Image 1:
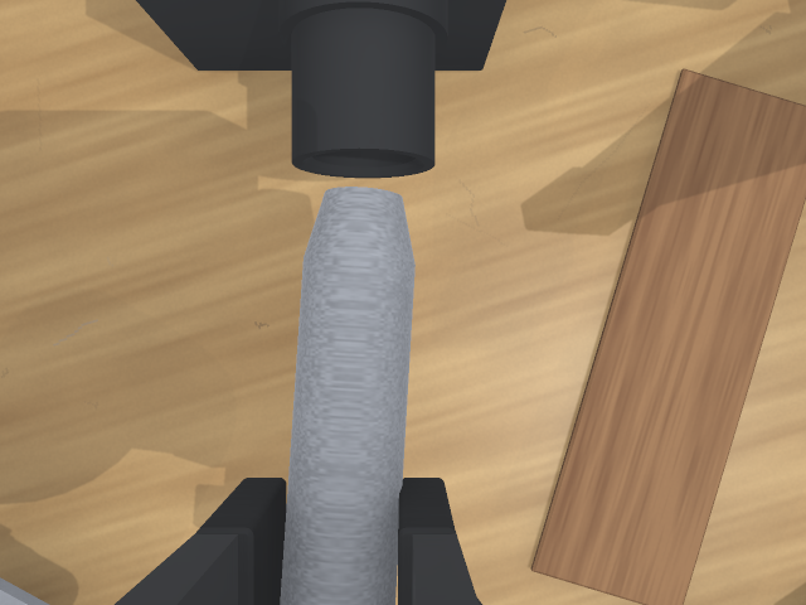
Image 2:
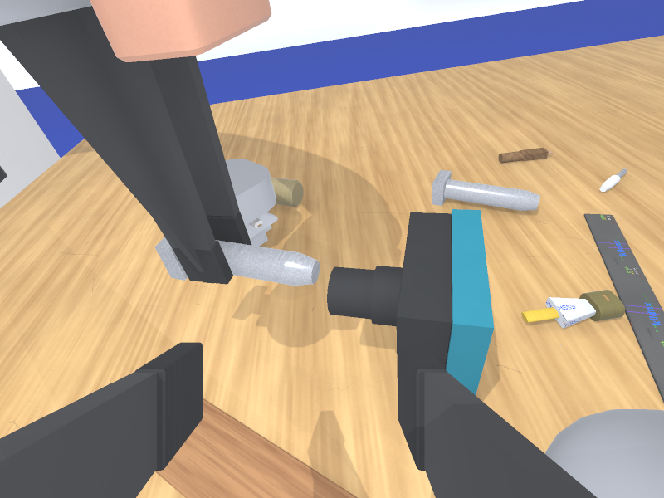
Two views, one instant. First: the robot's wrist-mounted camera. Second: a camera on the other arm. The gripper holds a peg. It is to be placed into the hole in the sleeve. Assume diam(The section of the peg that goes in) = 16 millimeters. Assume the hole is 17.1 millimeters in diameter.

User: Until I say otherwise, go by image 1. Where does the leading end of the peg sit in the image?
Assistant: x=363, y=195

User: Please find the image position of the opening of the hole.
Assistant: x=363, y=164

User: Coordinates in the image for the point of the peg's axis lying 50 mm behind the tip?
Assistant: x=341, y=548

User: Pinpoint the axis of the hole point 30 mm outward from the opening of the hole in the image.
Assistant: x=363, y=349

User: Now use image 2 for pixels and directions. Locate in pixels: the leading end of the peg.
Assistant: x=315, y=272

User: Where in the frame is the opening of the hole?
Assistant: x=333, y=290

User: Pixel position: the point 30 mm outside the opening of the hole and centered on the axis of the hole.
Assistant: x=277, y=285

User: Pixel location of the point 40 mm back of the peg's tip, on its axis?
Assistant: x=240, y=259

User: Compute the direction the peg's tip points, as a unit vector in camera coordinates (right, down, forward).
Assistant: [0.95, 0.14, -0.27]

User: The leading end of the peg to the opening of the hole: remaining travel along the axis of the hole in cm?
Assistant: 0.7 cm

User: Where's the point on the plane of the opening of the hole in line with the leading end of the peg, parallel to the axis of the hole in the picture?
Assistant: x=330, y=273

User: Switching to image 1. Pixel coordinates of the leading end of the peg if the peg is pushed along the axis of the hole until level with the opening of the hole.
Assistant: x=363, y=146

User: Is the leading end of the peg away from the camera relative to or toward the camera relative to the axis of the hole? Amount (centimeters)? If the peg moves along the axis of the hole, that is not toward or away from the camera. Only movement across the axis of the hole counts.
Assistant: toward, 1.3 cm

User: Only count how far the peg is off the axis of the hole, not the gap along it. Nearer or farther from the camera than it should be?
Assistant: nearer

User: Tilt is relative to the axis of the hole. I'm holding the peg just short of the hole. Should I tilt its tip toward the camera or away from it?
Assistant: Toward the camera.

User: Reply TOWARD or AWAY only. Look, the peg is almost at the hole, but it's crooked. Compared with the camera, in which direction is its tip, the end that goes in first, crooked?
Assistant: AWAY

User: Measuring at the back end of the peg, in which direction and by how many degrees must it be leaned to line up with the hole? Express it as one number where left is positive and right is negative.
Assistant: -3.6°

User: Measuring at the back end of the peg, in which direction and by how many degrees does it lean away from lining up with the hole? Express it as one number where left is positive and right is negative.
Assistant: +3.6°
